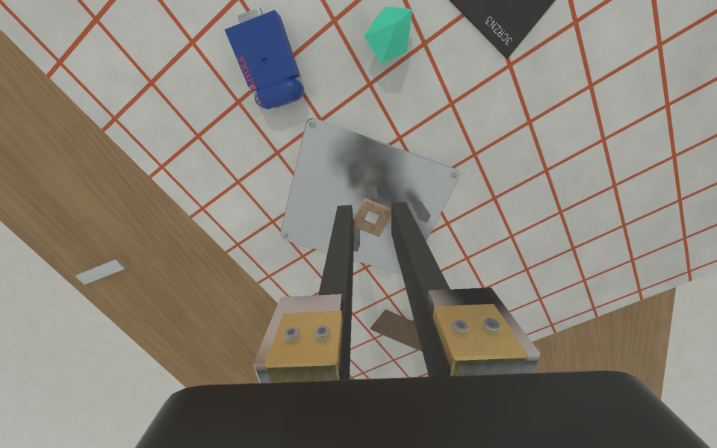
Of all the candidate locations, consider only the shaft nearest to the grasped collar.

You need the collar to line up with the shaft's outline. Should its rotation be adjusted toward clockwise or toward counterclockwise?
It should be adjusted toward counterclockwise.

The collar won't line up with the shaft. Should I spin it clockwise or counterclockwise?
Spin it 5.3° counterclockwise.

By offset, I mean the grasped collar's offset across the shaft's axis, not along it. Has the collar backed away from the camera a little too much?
Yes

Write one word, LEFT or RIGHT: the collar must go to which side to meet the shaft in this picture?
RIGHT

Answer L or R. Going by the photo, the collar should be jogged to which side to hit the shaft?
R

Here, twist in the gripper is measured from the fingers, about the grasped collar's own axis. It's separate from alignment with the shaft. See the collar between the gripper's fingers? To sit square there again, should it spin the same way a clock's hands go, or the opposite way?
It should spin the opposite way to a clock's hands, by 27.3°.
